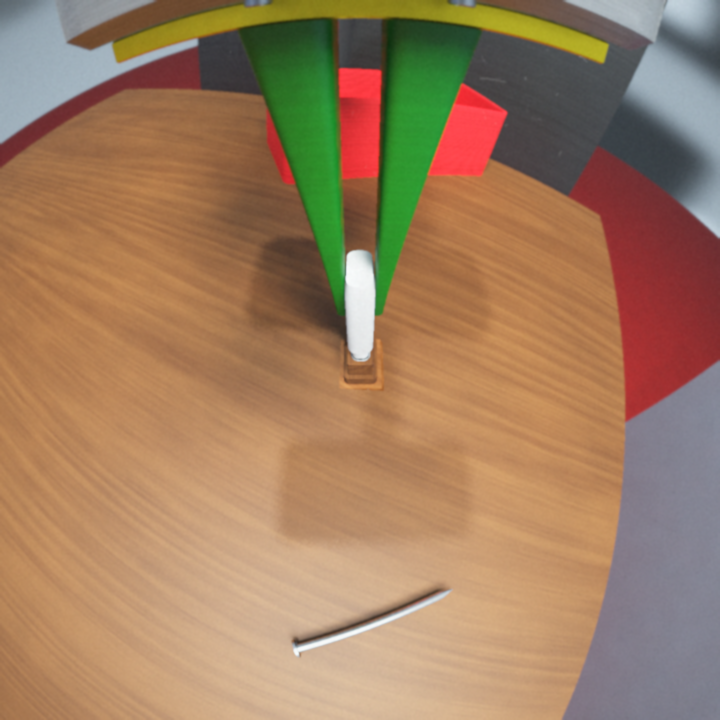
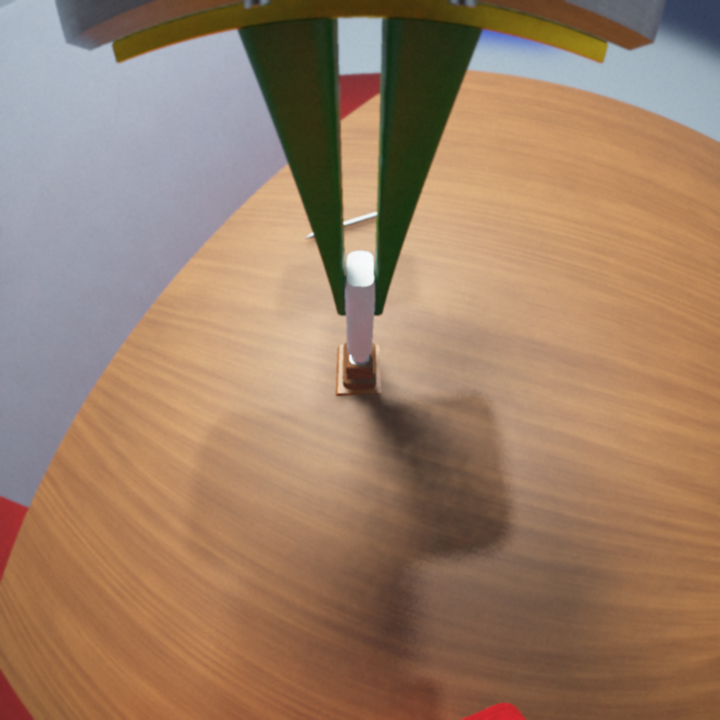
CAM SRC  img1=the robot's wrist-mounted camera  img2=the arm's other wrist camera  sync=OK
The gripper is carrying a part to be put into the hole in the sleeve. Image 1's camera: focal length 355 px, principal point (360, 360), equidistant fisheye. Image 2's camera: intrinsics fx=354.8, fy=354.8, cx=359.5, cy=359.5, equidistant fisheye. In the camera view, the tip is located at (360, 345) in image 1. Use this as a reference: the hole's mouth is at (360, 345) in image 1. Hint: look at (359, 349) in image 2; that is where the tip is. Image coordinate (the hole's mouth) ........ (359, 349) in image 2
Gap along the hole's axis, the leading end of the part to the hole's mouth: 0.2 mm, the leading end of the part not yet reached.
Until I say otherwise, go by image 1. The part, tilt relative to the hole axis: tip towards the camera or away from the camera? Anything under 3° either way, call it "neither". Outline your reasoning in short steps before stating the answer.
If it were straight, the part would be seen about 33° from end-on
It's seen about 33° from end-on
Its rear end leans 33 - 33 = 0°
=> neither
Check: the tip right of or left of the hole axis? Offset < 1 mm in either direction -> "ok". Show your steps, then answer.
Tip at (360, 345), hole at (360, 345)
Gap along the axis ≈ 0.2 mm
Pushed straight in, it lands at (360, 345)
Its miss has a component of 0.2 px left
Scale that way ≈ 2.2 px/mm
Offset = 0.2 / 2.2 = 0.1 mm
=> ok
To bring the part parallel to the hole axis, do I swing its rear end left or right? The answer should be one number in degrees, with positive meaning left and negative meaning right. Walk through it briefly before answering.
Tip at (360, 345)
30 mm back along its center line: (360, 303)
If it were straight, that would be at (360, 303)
The difference has a component of 0.4 px left
At about 2.6 px/mm, that's 0.4 / 2.6 = 0.2 mm
Its rear end leans asin(0.2 / 30) = 0° that way
=> 0
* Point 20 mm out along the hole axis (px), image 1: (360, 319)
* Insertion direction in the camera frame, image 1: [0.00, 0.51, 0.86]
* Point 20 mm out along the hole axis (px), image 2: (359, 321)
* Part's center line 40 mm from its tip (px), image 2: (360, 286)
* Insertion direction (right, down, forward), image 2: [0.00, 0.55, 0.84]
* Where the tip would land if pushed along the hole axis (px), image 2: (359, 349)
